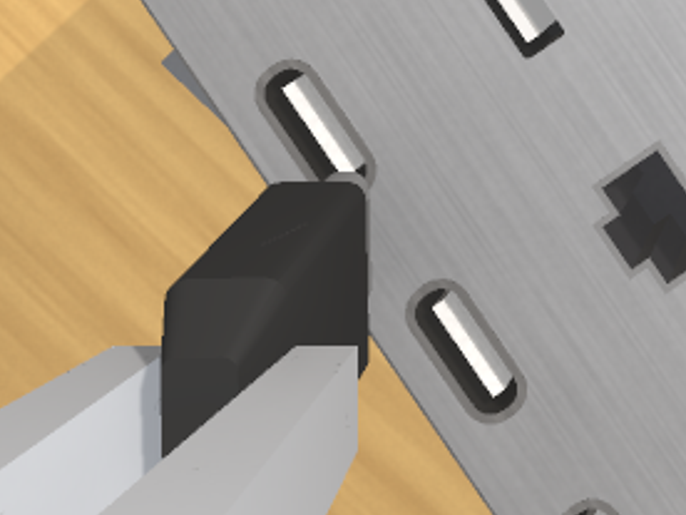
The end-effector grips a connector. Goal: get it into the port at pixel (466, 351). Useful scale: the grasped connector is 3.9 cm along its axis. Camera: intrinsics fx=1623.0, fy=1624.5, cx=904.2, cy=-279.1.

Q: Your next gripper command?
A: Tilt the connector's tail end 3° to the left and 4° toward the top of the picture, pivoting on its tip. Twist it 34° anticlockwise, as seen from its tail end. Shift the connector 11 mm to the right and 12 mm toward the bottom of the picture. Then guide it straight in.
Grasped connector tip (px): [347, 238]
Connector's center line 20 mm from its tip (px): [281, 324]
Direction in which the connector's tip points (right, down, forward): [-0.05, -0.06, 1.00]
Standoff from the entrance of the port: 3 mm
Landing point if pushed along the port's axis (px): [356, 229]
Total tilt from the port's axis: 5°
